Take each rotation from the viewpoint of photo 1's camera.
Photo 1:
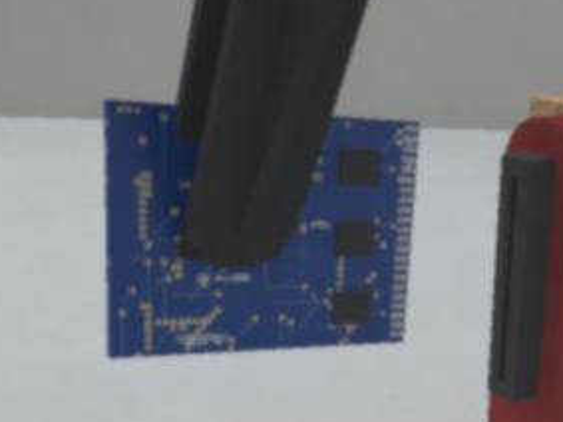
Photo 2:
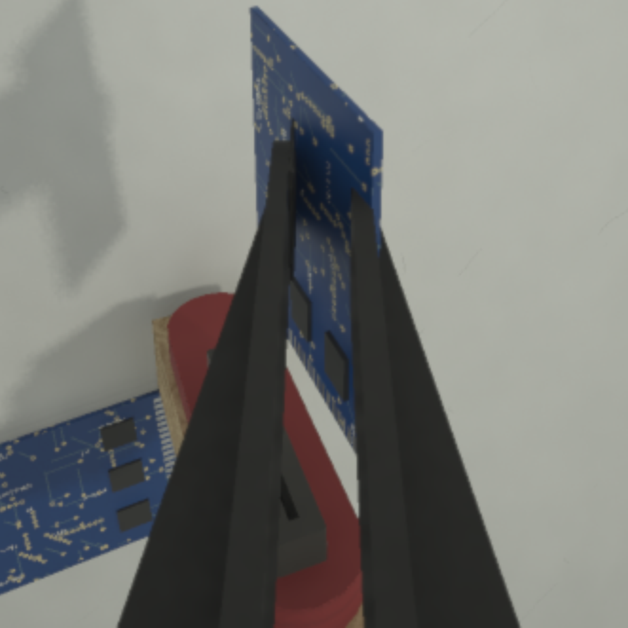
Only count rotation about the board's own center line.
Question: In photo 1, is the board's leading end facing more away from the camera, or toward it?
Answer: Away
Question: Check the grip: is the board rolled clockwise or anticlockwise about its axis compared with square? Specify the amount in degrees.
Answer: 27 degrees anticlockwise
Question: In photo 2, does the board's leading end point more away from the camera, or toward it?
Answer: Away
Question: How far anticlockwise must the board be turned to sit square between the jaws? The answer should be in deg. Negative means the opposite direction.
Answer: -27
